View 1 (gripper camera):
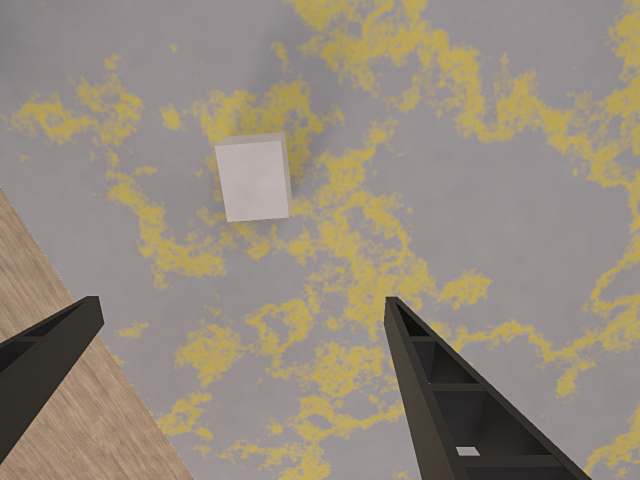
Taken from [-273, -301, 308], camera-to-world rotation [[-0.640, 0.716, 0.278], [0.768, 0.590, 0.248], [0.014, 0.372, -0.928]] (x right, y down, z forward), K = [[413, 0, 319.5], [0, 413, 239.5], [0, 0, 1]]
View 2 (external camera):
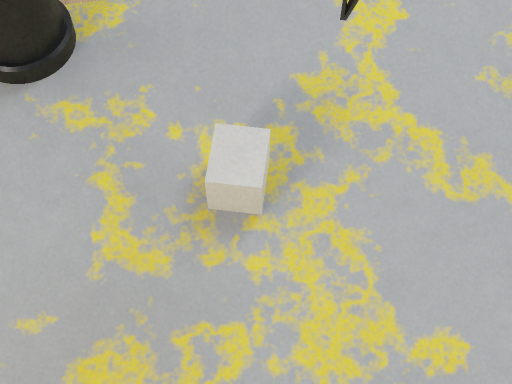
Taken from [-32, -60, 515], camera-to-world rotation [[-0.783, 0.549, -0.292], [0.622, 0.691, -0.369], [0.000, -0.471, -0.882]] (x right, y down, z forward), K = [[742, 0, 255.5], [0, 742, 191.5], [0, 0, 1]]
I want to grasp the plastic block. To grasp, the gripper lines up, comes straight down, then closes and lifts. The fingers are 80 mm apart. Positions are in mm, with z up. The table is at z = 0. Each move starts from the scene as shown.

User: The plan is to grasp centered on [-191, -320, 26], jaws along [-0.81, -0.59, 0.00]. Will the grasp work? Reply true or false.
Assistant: false

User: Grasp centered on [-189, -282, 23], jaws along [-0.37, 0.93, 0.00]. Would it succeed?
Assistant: Yes
